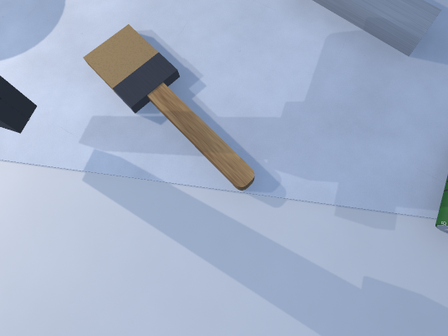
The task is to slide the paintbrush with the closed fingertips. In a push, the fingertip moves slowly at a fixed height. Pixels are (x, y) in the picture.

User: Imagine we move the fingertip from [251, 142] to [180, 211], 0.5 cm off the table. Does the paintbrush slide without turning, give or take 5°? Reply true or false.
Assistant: false
